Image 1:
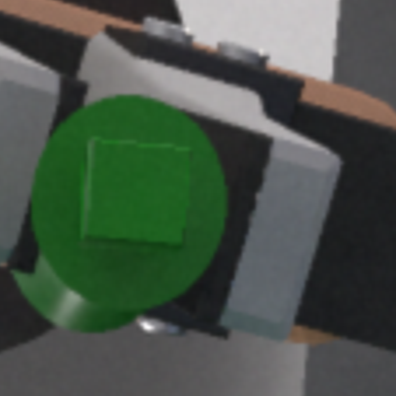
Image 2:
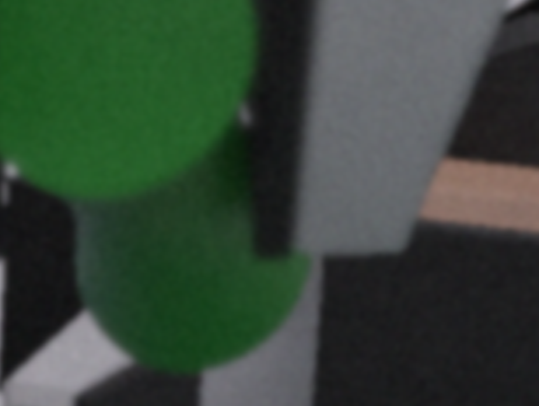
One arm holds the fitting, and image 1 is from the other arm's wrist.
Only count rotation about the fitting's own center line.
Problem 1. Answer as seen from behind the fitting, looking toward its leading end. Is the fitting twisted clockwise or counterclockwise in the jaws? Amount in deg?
9 degrees clockwise
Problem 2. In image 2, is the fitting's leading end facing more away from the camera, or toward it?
Away
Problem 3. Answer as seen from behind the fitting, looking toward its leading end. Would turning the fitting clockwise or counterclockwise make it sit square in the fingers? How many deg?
9 degrees counterclockwise
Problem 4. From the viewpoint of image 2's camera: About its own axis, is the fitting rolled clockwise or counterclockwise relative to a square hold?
Clockwise
